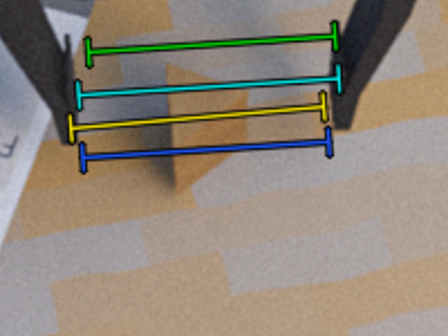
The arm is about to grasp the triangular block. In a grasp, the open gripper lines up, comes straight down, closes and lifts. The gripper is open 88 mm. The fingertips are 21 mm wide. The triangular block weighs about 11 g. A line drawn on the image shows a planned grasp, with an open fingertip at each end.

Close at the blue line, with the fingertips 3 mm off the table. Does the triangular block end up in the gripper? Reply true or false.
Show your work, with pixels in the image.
Open fingertips: [82, 157] and [328, 141]
Way in: clear.
The fingers overlap it by 37 mm from their tips.
Width at the pads: 26 mm
Once gripped, the pads press on it head-on.
Weight: about 11 g
Center of mass: [196, 126], 3 mm horizontally from the middle of where it's gripped
The pads can hold that.
Answer: true
